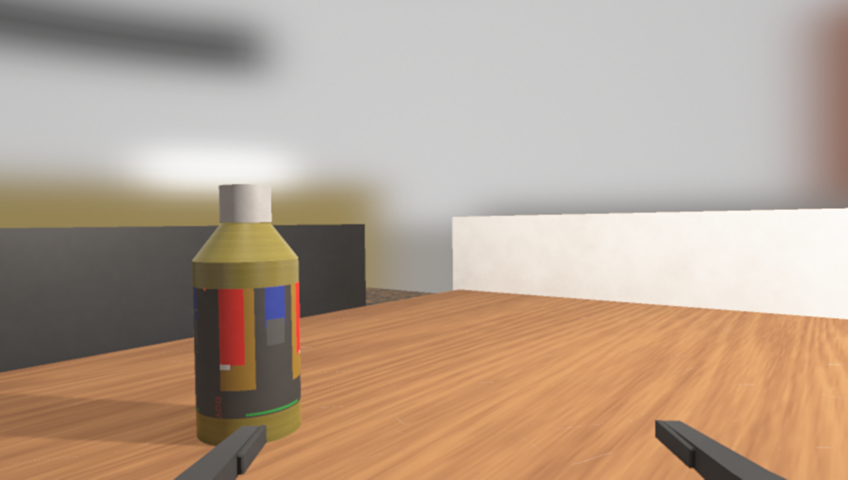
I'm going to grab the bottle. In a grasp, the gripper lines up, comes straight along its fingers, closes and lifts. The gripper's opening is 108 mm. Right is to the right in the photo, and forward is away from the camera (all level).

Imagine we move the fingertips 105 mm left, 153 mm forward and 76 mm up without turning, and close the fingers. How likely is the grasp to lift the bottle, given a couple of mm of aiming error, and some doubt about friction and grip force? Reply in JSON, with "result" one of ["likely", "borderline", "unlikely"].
{"result": "borderline"}
